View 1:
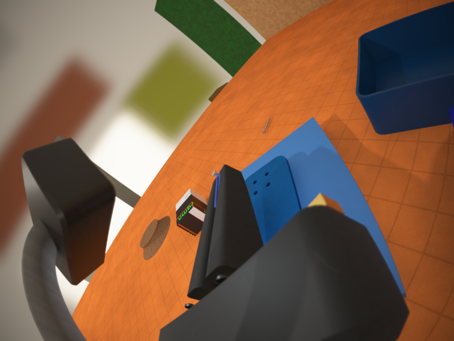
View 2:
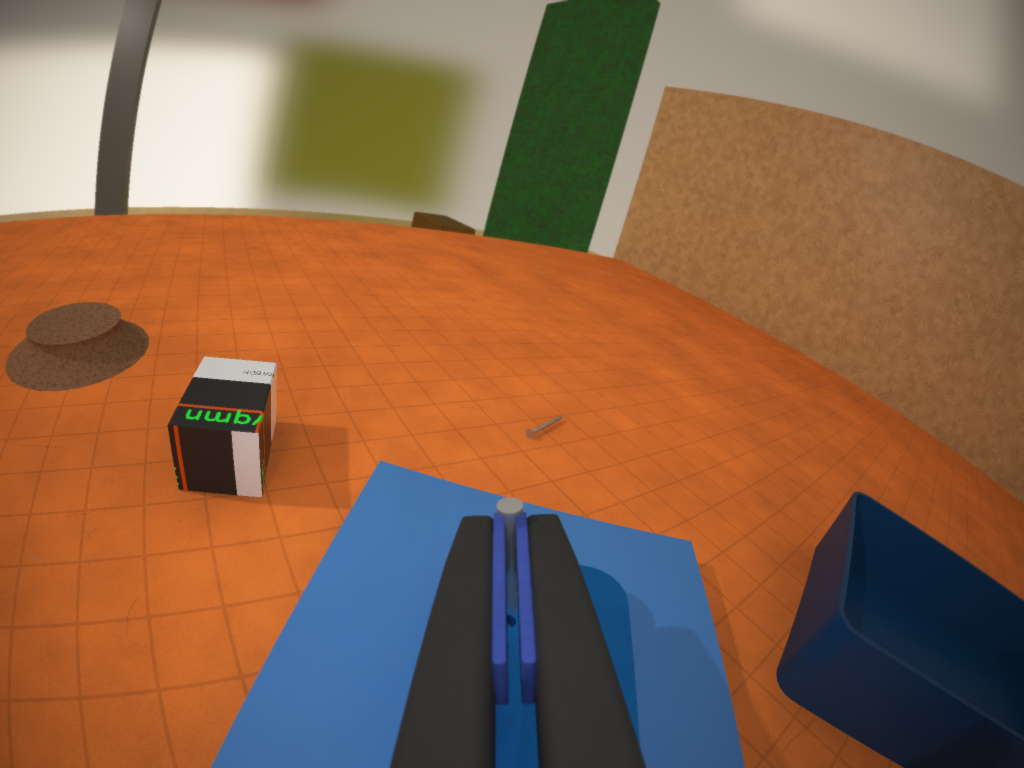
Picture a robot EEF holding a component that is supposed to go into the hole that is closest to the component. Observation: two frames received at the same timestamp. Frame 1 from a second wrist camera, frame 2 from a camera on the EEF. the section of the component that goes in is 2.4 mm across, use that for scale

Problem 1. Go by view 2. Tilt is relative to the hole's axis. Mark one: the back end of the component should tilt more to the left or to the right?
right
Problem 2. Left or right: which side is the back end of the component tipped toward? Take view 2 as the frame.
Left
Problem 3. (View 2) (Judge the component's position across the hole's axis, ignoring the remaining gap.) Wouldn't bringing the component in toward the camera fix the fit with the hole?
No
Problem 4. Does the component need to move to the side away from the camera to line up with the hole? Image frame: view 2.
Yes
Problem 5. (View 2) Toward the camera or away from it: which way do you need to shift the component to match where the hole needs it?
Away
